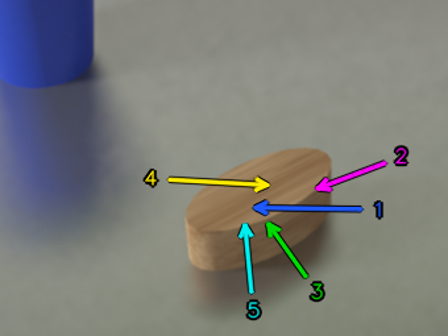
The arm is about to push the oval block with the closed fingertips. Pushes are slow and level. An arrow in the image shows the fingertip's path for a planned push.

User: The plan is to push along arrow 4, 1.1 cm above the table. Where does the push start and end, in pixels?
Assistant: From (169, 179) to (267, 185)

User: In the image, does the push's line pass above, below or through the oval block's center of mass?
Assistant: Above it

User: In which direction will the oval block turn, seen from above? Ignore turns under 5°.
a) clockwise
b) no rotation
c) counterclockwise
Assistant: a
